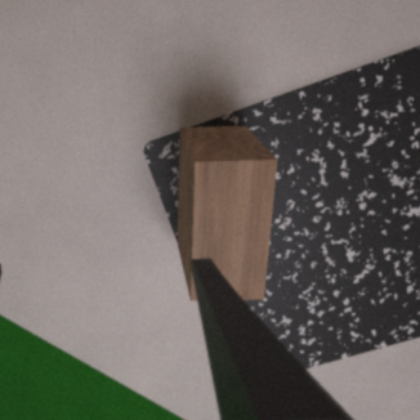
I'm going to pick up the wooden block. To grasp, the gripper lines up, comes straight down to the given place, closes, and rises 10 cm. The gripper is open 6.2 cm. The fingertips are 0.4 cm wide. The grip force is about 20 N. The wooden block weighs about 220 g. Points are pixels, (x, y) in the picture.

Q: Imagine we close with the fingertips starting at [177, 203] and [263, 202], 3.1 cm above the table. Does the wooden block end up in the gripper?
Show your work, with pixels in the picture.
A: Way in: clear.
The fingers overlap it by 4.5 cm from their tips.
Width at the pads: 4.8 cm
Once gripped, the pads press on it head-on.
Weight: about 220 g
Center of mass: [219, 208], 0.2 cm horizontally from the middle of where it's gripped
The pads can hold that.
Answer: Yes.
